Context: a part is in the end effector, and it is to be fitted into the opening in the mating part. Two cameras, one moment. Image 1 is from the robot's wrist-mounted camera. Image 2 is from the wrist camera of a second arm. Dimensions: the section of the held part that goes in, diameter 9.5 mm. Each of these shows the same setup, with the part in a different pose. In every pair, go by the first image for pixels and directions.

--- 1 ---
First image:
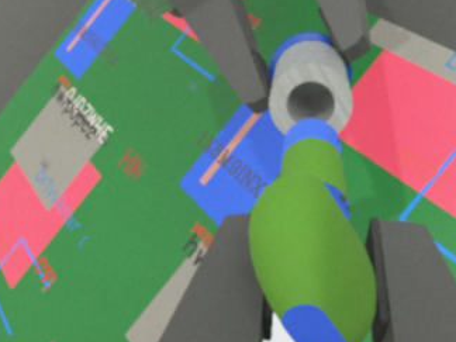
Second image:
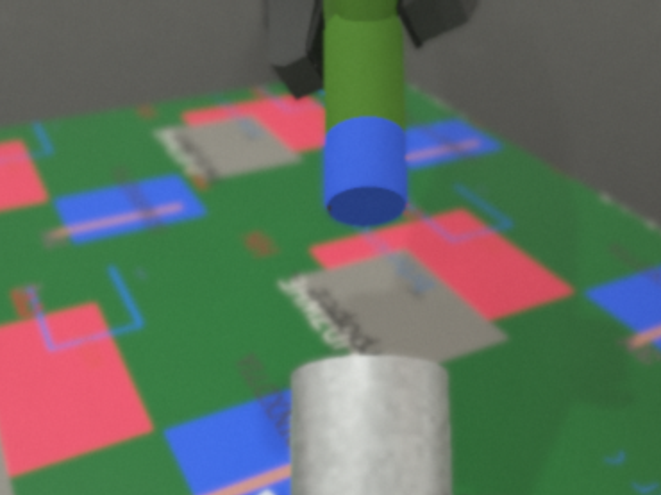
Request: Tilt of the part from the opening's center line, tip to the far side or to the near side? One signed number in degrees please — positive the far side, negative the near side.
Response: 0

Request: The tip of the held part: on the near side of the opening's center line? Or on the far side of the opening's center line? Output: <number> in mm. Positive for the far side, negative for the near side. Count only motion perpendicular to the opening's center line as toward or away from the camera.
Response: 0
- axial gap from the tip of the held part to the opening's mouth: 20 mm

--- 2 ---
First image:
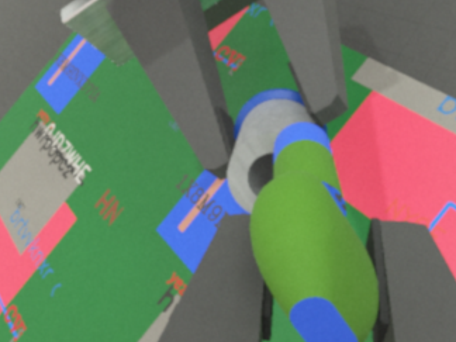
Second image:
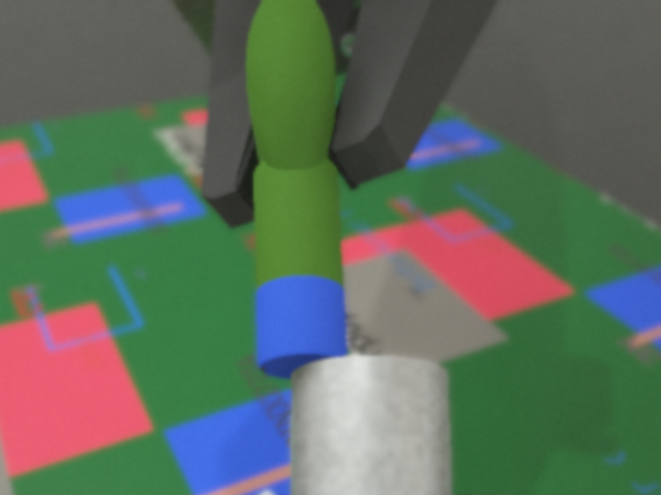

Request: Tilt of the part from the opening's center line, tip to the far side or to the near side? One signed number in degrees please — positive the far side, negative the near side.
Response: 0

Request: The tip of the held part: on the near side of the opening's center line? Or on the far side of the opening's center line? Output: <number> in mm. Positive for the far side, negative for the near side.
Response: -6
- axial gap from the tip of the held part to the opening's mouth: 0 mm
